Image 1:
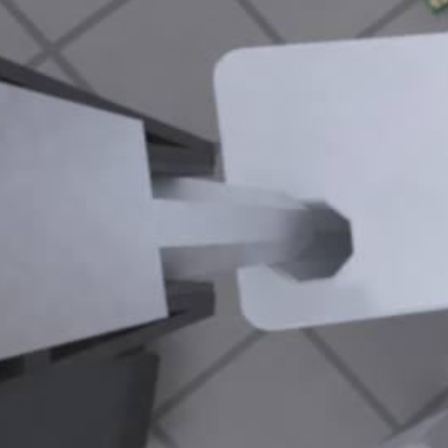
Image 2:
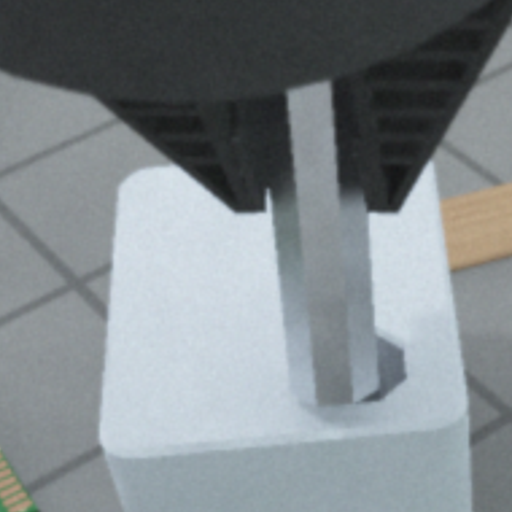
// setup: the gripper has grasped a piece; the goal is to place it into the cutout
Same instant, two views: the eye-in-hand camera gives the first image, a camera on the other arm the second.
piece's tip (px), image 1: (272, 227)
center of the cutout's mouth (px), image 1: (308, 241)
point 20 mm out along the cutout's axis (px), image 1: (221, 243)
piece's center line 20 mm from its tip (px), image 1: (208, 228)
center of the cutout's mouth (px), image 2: (356, 364)
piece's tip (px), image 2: (334, 380)
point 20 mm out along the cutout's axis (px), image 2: (341, 248)
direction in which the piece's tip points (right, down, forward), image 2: [-0.01, 0.78, 0.63]
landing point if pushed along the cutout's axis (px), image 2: (335, 389)
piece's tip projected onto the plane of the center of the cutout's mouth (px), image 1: (279, 227)

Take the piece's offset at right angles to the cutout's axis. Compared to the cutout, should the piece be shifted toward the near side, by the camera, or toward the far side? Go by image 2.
Toward the far side, 4.2 mm.

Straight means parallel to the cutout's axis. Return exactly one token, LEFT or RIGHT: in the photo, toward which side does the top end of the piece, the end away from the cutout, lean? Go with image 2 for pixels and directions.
RIGHT

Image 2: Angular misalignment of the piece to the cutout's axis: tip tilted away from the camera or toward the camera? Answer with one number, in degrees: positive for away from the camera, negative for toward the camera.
-11
